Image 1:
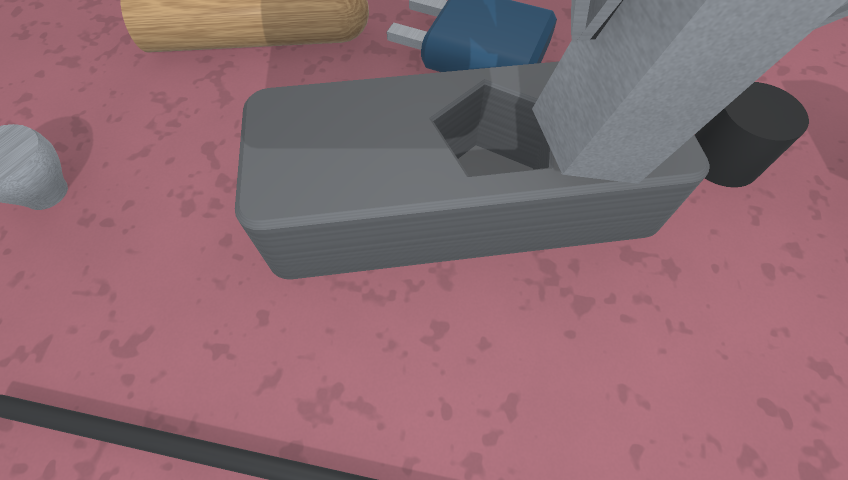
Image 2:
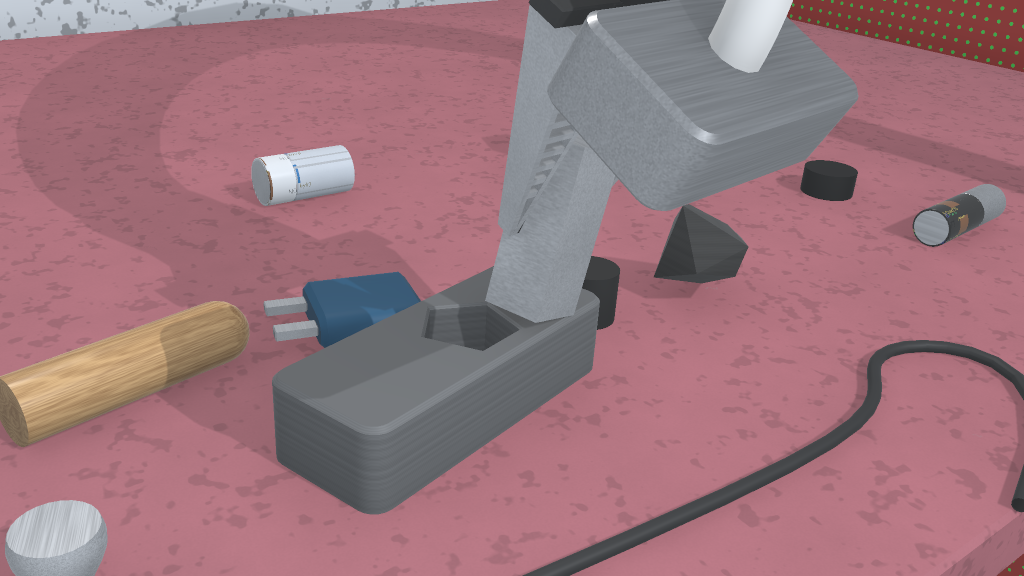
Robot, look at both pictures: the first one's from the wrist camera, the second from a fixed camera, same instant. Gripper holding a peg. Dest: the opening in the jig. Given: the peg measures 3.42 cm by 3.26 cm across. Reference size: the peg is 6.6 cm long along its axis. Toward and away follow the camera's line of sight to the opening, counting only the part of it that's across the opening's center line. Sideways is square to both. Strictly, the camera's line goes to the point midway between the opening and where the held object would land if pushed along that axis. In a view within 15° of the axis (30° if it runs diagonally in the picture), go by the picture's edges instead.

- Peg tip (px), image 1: (593, 133)
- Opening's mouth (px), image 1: (497, 127)
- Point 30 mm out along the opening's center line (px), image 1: (516, 34)
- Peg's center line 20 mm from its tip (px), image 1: (636, 80)
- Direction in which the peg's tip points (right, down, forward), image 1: [-0.17, 0.41, 0.90]
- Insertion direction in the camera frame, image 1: [0.00, 0.49, 0.87]
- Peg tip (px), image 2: (527, 301)
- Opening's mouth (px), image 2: (468, 324)
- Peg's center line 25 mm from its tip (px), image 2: (544, 240)
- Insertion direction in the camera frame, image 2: [-0.06, 0.90, 0.44]
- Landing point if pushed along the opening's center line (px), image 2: (526, 309)
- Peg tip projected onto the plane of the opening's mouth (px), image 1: (589, 141)

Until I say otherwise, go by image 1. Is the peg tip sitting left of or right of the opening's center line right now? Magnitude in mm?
25.3 mm right

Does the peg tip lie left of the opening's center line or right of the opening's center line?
Right

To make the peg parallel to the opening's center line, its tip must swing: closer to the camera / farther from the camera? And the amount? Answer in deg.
1° closer

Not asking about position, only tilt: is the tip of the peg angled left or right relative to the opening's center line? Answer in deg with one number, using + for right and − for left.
-11

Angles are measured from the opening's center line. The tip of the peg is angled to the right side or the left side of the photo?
It is angled to the left side.

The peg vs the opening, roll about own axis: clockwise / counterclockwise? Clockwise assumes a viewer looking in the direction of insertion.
Clockwise

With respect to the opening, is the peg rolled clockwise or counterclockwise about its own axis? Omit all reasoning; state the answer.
Clockwise

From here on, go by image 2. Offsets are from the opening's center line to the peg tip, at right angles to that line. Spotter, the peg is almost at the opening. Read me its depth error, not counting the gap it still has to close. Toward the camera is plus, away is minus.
-14.6 mm

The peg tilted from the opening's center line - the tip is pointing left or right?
Left

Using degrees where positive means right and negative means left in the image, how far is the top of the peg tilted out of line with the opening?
10°
